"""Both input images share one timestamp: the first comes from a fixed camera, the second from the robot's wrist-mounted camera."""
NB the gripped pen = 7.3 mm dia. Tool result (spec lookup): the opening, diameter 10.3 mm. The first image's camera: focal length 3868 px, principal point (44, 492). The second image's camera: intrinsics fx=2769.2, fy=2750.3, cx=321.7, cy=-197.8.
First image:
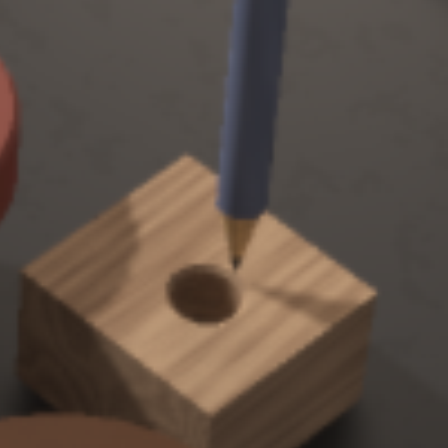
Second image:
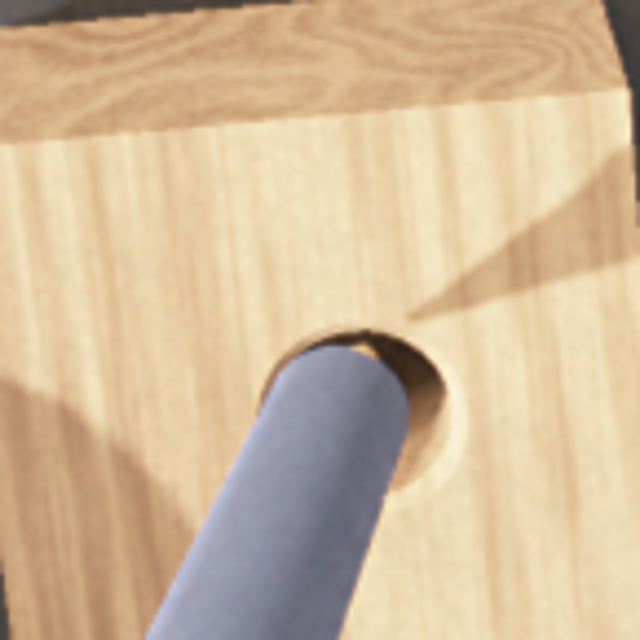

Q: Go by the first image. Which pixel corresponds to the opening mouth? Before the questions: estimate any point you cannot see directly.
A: (206, 294)
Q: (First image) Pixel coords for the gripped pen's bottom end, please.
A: (235, 269)
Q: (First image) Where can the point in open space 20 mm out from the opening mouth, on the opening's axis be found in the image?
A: (216, 196)
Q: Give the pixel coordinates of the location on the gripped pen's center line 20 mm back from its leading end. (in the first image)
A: (246, 155)
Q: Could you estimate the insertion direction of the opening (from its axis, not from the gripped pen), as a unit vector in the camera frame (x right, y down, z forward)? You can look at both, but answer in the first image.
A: [-0.04, 0.64, 0.77]
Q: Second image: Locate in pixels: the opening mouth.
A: (362, 420)
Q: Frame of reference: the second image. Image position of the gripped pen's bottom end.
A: (365, 350)
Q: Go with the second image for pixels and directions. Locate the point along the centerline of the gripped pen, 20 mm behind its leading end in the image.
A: (315, 471)
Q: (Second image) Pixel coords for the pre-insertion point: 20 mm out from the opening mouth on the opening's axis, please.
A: (362, 593)
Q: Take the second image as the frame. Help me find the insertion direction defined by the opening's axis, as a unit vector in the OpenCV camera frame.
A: [0.01, -0.21, 0.98]
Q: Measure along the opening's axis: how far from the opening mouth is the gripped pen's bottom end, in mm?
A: 2.1 mm
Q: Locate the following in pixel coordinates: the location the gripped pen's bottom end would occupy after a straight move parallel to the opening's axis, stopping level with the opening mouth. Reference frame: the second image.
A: (365, 335)
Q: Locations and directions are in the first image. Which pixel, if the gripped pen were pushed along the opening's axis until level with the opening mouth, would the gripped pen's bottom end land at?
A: (234, 279)
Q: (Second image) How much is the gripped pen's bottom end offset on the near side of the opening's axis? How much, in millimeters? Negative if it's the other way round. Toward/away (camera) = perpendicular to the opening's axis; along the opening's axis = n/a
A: 5.2
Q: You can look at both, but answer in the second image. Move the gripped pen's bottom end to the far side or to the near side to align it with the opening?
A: far side
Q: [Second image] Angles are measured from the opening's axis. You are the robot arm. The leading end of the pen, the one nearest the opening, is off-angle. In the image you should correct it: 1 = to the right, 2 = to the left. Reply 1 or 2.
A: 2
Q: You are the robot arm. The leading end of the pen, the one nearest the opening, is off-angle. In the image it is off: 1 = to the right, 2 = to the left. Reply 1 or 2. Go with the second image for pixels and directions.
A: 1
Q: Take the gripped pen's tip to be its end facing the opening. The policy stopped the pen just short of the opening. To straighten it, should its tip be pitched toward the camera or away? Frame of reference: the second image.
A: Its tip should be pitched toward the camera.
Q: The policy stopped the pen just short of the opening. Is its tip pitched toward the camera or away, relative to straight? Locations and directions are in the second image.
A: Its tip is pitched away from the camera.
